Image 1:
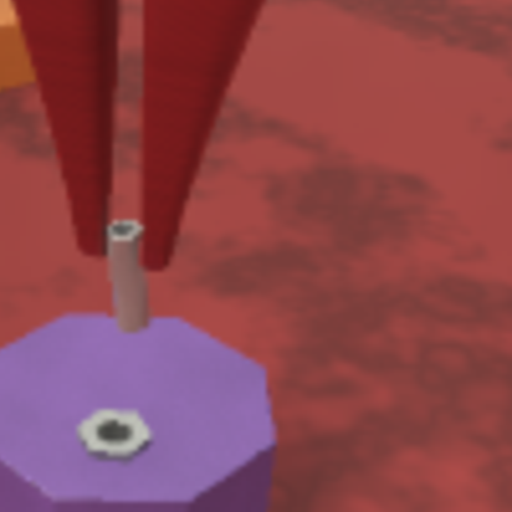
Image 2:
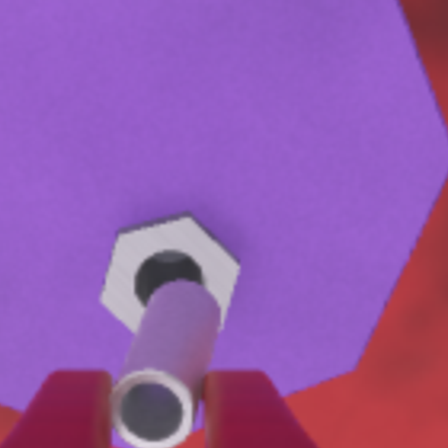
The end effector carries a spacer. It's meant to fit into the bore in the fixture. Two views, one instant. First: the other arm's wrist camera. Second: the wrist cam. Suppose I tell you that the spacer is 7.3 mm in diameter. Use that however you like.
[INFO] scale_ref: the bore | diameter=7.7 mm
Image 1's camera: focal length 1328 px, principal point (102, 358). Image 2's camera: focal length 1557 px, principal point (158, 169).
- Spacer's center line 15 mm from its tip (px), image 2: (162, 378)
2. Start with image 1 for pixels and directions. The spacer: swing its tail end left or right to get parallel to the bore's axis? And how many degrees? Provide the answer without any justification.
7.1° right
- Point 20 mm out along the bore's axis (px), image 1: (116, 356)
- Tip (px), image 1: (133, 323)
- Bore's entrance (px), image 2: (169, 284)
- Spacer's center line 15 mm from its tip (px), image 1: (127, 259)
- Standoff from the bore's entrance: 25 mm
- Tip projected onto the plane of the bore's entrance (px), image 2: (180, 233)
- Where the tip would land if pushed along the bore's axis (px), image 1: (129, 416)
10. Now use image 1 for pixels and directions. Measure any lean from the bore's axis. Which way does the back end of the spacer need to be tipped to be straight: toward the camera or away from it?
The back end needs to be tipped toward the camera.
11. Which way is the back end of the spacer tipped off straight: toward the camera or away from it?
The back end is tipped away from the camera.
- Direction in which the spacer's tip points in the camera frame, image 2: [0.14, -0.27, 0.95]
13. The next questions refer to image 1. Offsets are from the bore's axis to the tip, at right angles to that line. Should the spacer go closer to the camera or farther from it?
Closer
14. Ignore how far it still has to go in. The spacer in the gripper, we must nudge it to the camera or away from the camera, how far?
To the camera, 5 mm.
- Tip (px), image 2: (183, 316)
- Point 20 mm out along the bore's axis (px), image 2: (171, 354)
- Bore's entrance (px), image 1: (114, 431)
